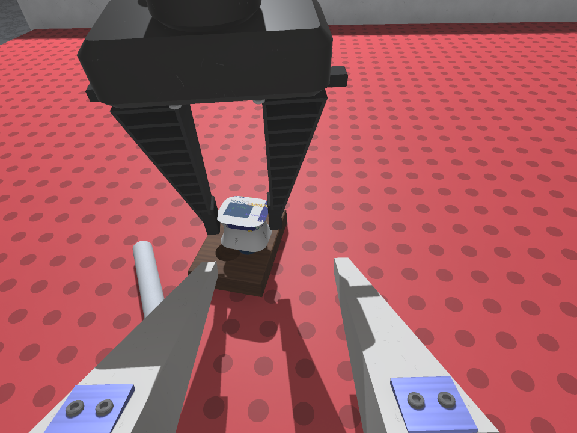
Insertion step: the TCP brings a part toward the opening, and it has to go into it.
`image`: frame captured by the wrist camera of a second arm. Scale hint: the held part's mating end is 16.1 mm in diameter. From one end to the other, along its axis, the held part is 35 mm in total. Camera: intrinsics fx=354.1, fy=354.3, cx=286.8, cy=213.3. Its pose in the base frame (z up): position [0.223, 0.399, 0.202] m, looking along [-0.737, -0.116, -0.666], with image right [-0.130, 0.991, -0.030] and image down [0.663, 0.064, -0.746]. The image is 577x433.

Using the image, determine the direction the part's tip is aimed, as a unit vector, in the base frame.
[0.03, -0.01, -1.00]

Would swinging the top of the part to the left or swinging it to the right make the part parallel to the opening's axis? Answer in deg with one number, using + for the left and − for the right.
+1.3

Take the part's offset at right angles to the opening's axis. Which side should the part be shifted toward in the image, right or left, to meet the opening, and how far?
Left, 14.3 mm

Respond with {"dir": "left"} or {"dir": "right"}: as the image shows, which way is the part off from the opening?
{"dir": "right"}

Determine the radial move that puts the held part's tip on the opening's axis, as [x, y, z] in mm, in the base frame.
[3.4, -14.0, 0.0]

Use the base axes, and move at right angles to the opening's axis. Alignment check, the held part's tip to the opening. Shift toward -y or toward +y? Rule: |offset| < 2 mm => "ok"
-y

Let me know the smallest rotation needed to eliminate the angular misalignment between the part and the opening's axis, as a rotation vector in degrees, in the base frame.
[1, 2, 0]
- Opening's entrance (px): (228, 251)
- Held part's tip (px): (248, 248)
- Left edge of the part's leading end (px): (239, 250)
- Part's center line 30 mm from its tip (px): (244, 216)
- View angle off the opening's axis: 43.5°
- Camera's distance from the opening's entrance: 25.8 cm
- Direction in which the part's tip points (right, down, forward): [0.01, 0.76, 0.65]
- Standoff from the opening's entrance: 0.9 mm
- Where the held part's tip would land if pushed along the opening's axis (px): (248, 249)
